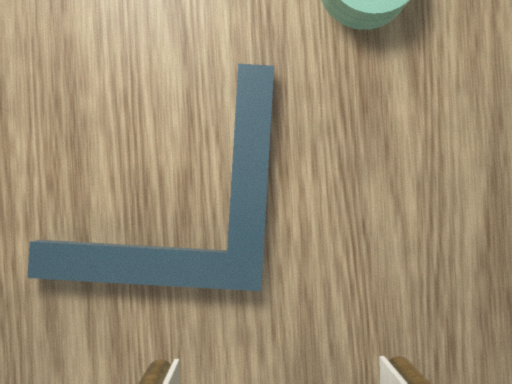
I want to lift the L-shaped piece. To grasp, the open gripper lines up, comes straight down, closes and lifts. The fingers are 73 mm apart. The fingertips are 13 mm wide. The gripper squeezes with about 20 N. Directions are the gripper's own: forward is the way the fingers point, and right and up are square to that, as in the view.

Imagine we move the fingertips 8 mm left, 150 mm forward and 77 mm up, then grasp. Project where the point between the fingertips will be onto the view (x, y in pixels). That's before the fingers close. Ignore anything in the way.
[253, 181]

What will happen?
It's held firmly, and lifts cleanly.

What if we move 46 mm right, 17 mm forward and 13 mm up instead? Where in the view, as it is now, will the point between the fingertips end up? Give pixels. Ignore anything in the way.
[390, 322]

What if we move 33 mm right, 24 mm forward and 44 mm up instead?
[353, 246]

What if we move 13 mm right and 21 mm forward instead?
[308, 353]
